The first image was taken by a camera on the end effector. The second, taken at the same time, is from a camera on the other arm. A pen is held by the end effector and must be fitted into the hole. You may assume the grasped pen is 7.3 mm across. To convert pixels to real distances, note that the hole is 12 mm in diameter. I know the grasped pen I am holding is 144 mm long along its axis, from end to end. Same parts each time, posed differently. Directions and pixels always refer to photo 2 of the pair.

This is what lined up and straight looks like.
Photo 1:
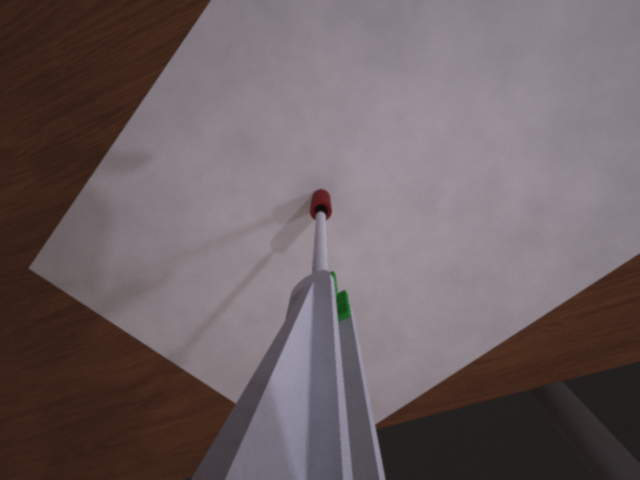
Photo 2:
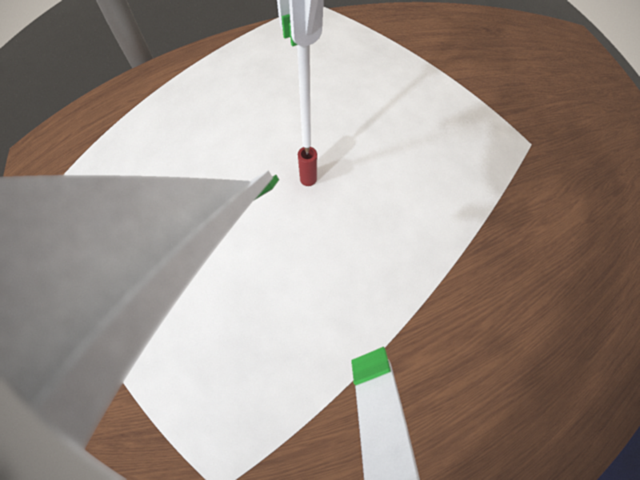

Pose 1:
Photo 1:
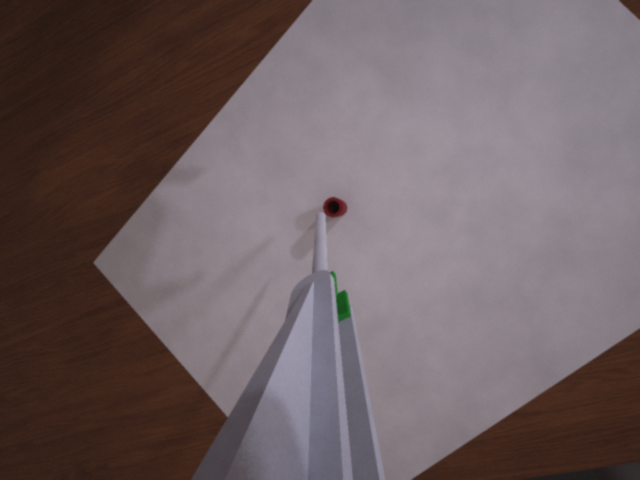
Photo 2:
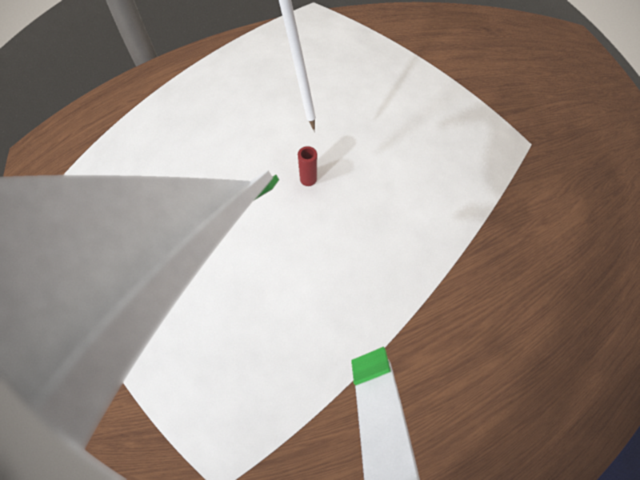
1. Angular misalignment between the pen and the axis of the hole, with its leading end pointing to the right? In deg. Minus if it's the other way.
9
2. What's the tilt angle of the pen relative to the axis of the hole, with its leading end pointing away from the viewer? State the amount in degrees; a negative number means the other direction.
-16
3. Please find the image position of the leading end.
[314, 132]
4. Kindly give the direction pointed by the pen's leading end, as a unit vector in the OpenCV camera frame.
[0.16, 0.55, 0.82]
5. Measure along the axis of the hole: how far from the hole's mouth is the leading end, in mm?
25.9 mm

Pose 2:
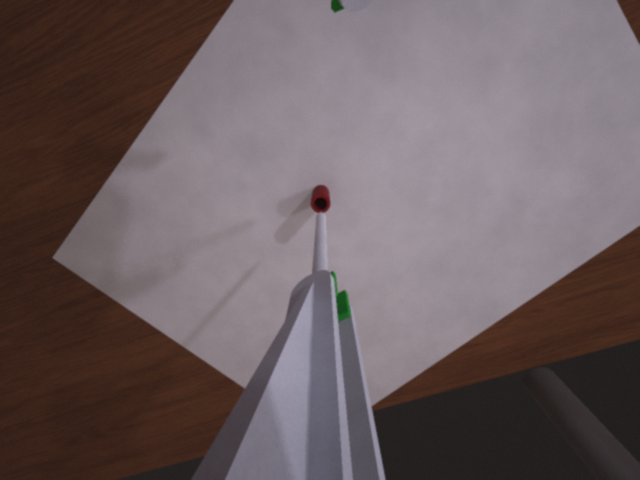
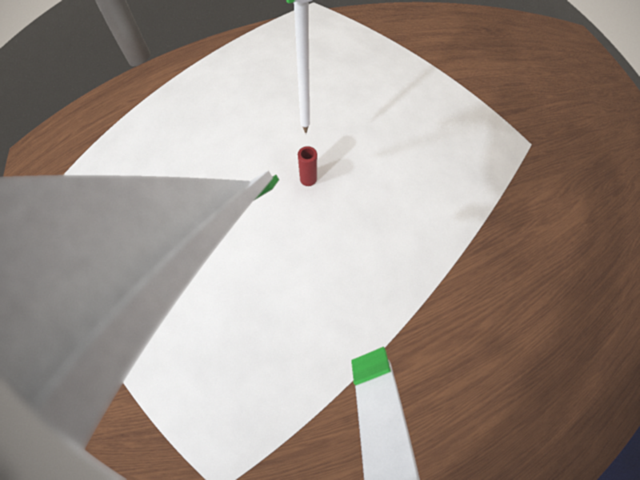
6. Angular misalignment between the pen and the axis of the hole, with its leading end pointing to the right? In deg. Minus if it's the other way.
0
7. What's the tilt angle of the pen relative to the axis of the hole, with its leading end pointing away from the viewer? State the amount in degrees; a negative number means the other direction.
0
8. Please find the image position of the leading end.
[305, 134]
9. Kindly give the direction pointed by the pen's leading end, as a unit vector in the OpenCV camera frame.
[-0.01, 0.31, 0.95]
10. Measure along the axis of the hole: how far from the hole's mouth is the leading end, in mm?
28.4 mm

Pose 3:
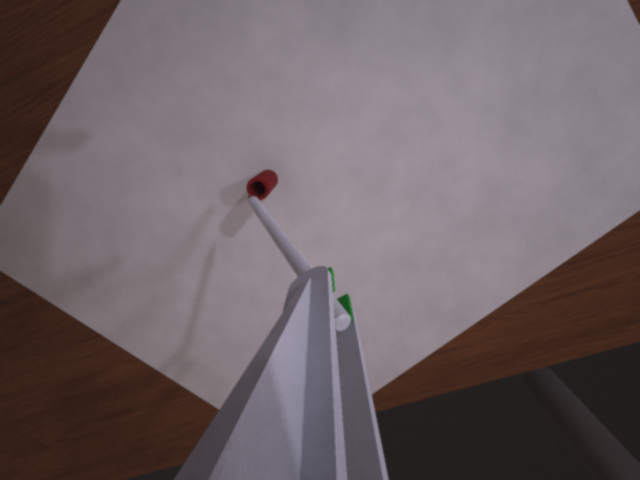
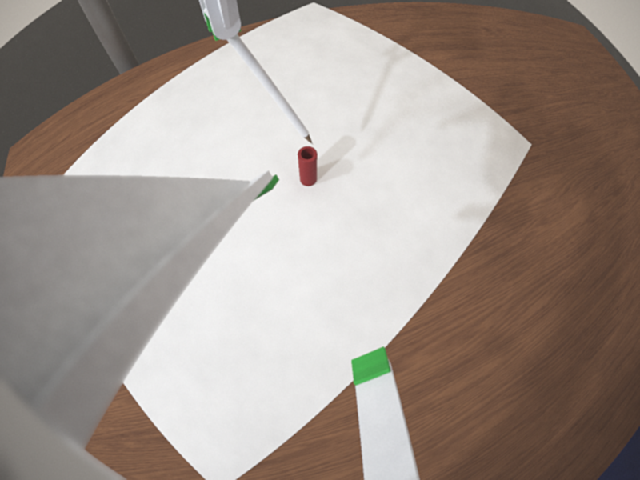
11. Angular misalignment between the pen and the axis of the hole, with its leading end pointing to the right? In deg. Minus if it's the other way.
25
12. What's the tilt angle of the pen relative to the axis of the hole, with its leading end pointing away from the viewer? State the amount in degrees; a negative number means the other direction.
-8
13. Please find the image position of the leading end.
[312, 144]
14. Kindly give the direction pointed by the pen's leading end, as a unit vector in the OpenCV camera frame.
[0.42, 0.40, 0.82]
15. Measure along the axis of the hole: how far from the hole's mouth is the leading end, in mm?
10.7 mm
